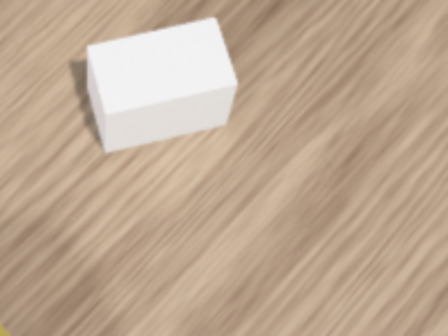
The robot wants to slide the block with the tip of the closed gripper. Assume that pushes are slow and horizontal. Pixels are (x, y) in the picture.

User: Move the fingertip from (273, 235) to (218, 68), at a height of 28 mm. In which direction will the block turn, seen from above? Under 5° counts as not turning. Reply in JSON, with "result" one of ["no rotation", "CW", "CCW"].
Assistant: {"result": "CCW"}

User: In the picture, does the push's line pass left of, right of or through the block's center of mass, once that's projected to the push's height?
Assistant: Right of it

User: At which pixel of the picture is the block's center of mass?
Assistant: (158, 86)

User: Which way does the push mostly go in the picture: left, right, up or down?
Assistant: up
